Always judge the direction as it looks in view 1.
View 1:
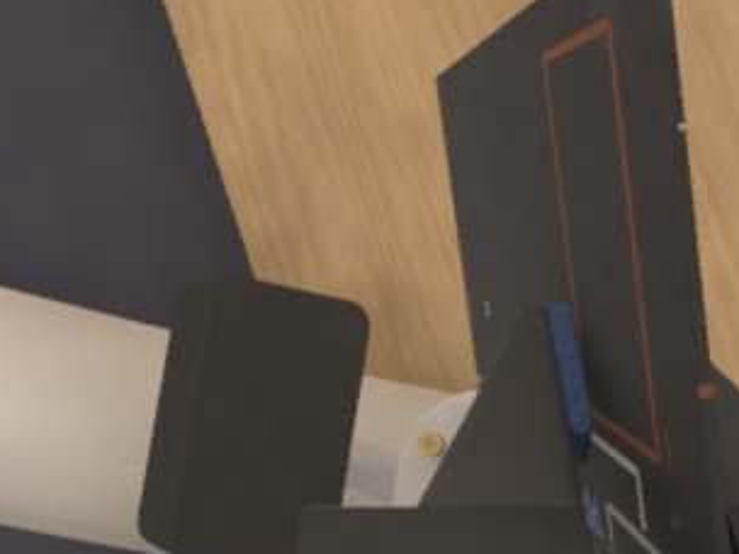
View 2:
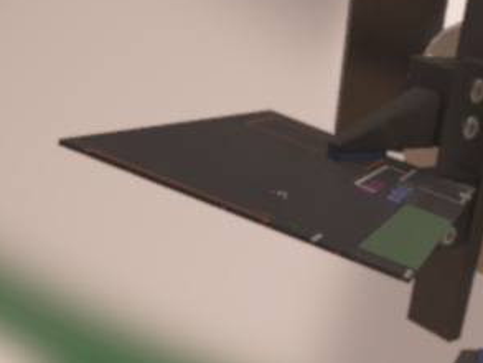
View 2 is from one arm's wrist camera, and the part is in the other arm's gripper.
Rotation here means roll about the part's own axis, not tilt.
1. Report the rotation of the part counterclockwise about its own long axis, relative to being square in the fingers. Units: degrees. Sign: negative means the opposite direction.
9
